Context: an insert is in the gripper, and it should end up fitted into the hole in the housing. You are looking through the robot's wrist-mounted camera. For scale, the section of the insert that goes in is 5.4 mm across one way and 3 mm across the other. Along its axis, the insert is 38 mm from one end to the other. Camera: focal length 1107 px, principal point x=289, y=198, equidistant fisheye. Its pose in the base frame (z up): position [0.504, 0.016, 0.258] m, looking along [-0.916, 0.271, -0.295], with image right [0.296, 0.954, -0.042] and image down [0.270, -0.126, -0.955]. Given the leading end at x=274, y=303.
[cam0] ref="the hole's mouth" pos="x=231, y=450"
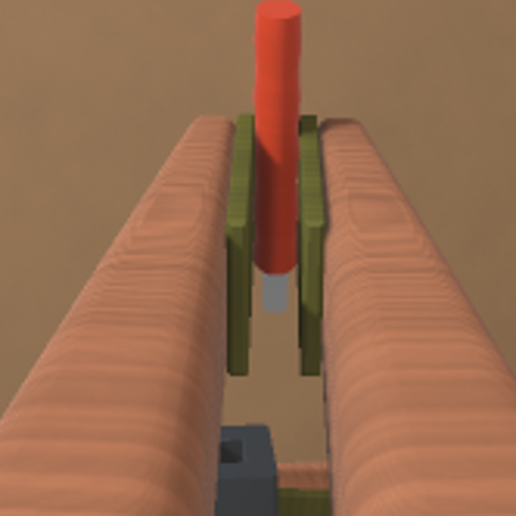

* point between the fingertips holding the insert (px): x=276, y=180
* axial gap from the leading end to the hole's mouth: 19 mm
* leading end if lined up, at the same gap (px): x=231, y=313
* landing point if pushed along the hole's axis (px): x=272, y=438
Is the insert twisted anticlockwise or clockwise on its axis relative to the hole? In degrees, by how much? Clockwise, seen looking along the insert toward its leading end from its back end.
Can't tell exactly from this view: somewhere between 12 deg clockwise and 22 deg anticlockwise. A closer look or another angle would help.
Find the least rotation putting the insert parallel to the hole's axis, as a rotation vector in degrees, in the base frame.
[-2, -6, 0]
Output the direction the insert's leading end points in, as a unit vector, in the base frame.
[-0.13, -0.02, -0.99]
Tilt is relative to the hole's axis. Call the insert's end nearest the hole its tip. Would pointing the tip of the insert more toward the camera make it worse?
No
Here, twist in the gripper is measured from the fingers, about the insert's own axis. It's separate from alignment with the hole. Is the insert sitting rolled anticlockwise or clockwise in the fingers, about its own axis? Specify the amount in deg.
Unclear from this view: somewhere between 25 deg clockwise and 9 deg anticlockwise. I'd look again from closer, or from another side.
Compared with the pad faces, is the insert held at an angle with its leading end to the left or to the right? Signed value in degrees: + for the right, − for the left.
0
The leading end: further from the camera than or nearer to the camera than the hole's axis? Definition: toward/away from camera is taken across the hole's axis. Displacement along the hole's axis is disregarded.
further
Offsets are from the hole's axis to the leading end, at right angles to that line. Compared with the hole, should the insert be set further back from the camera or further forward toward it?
Further forward
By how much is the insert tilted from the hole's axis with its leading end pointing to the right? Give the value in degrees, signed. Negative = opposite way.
0
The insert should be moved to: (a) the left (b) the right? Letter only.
a
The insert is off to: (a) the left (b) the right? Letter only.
b
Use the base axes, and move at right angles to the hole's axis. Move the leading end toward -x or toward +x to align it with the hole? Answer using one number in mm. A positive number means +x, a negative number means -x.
2
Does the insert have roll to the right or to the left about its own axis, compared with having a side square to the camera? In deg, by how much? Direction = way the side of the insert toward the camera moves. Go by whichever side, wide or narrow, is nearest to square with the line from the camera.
Can't tell exactly from this view: somewhere between 11 deg left and 23 deg right. A closer look or another angle would help.
